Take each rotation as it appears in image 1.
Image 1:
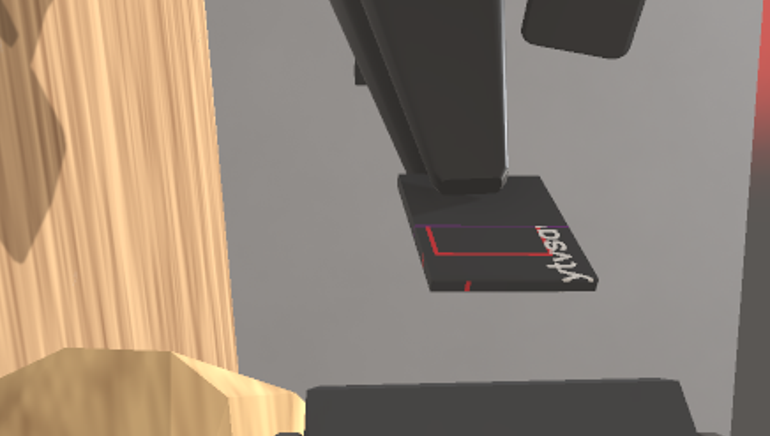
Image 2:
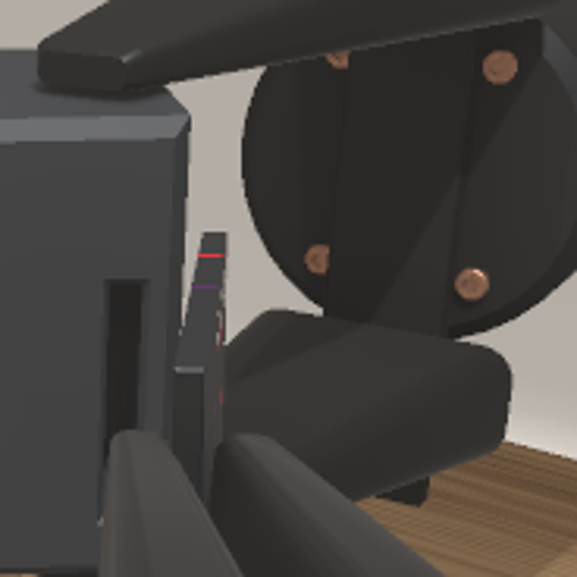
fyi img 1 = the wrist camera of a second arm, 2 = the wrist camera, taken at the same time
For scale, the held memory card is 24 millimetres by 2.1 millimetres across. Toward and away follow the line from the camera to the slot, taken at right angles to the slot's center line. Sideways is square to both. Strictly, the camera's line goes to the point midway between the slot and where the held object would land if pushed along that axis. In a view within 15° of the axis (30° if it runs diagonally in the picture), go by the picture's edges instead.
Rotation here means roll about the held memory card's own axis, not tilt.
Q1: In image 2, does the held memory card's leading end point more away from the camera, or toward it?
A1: away
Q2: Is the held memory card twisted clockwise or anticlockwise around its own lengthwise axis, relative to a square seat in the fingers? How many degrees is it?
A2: clockwise, 4.9°
